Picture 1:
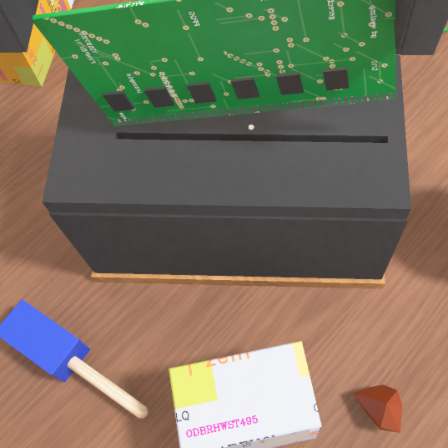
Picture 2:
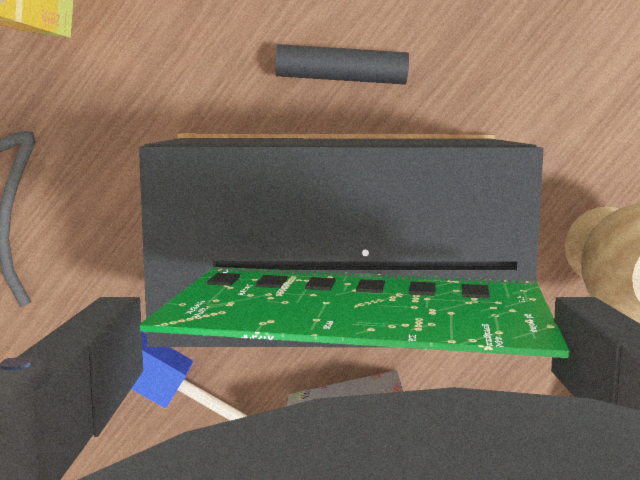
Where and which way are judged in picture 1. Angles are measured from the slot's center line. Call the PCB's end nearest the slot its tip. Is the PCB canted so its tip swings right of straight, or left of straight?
Right

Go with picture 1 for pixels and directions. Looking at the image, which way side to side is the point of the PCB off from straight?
Right

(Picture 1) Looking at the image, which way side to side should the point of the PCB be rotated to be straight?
Left
